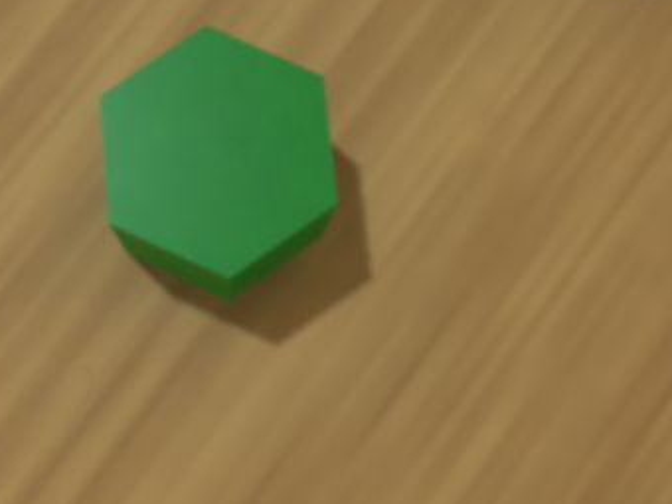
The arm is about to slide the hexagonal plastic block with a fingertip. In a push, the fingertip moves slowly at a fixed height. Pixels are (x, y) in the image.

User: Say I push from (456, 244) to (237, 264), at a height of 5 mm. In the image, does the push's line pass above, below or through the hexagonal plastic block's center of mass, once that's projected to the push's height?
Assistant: Below it

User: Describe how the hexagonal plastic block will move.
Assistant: It slides, and turns clockwise by about 25° (seen from above).
